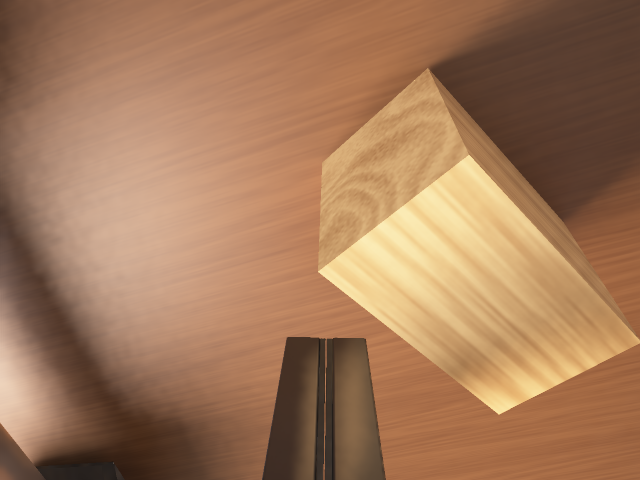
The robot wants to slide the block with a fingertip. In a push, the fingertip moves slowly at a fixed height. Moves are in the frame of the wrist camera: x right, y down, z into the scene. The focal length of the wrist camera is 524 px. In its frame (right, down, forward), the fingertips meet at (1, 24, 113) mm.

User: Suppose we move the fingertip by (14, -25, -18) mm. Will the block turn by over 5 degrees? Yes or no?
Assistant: Yes

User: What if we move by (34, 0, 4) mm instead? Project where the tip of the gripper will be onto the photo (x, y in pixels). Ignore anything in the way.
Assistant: (478, 348)

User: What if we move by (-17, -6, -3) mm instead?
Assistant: (246, 328)

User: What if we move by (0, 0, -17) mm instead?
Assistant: (327, 373)
